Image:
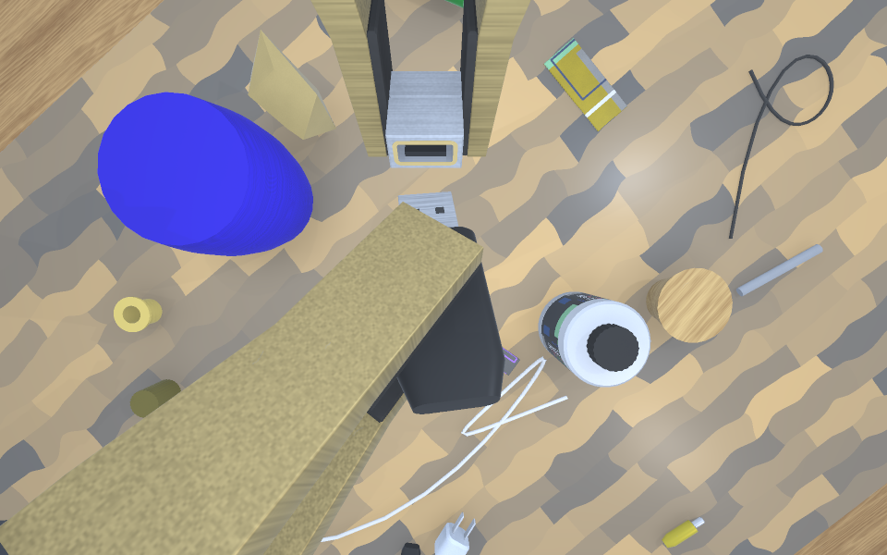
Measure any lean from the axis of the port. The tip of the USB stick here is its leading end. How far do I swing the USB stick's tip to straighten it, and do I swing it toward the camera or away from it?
5°, toward the camera
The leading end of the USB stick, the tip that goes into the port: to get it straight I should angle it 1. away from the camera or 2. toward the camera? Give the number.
2
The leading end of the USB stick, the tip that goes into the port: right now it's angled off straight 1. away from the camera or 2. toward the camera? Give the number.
1
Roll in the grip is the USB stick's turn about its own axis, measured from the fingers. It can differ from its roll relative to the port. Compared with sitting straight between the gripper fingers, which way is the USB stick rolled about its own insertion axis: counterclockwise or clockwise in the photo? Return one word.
clockwise
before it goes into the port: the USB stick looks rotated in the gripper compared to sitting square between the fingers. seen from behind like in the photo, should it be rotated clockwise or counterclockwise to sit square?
counterclockwise
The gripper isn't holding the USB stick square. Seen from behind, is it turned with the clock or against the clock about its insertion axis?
It's turned with the clock.
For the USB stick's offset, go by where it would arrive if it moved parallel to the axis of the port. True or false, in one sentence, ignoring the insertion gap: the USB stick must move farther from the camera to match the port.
False, it must not move farther from the camera.
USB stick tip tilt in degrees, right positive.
-7
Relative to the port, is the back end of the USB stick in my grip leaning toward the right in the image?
Yes
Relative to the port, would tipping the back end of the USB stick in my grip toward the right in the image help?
No
